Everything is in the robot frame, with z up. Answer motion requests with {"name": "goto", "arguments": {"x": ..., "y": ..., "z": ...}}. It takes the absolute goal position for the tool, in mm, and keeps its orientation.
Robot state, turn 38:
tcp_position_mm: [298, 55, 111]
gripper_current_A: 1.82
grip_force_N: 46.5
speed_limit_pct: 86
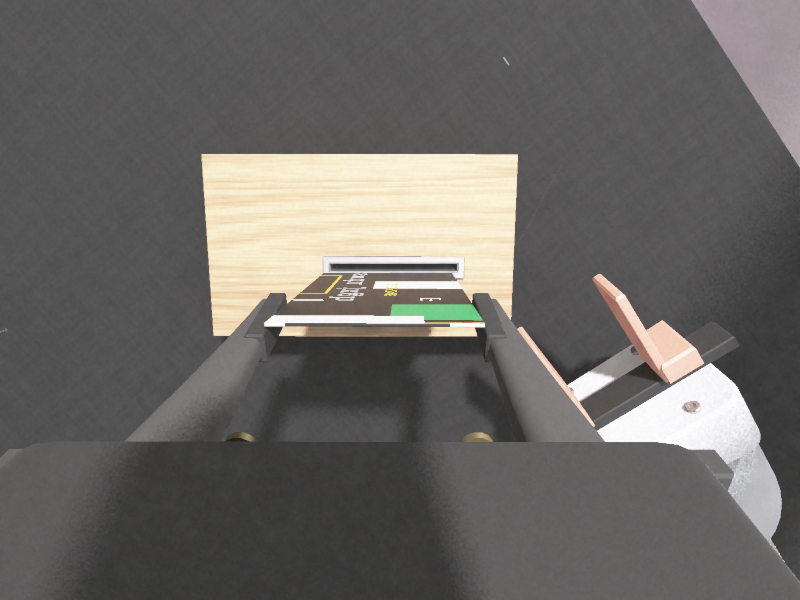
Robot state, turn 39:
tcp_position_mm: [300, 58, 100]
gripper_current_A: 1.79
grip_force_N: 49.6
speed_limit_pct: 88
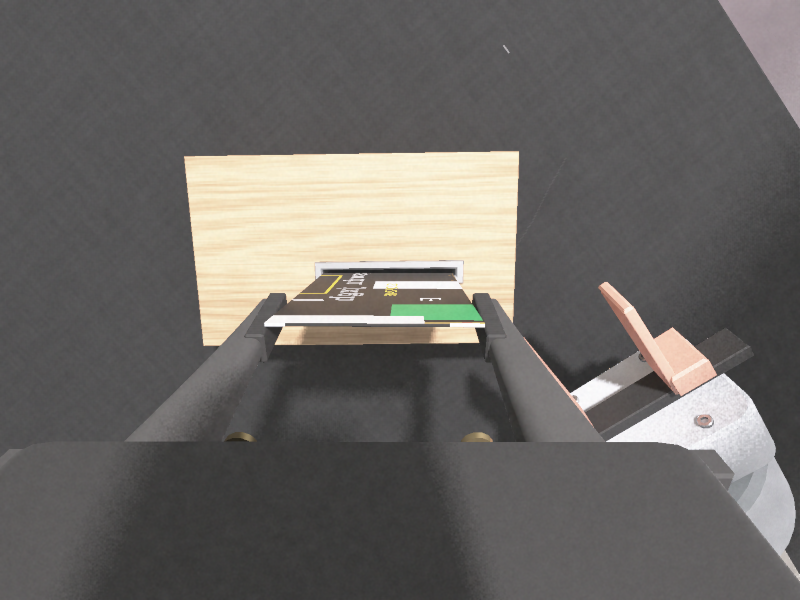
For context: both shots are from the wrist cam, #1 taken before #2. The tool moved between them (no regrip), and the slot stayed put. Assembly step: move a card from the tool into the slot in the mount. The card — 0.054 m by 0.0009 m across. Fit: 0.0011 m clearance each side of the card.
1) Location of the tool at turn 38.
[298, 55, 111]
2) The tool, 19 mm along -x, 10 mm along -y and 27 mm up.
{"name": "goto", "arguments": {"x": 281, "y": 48, "z": 127}}
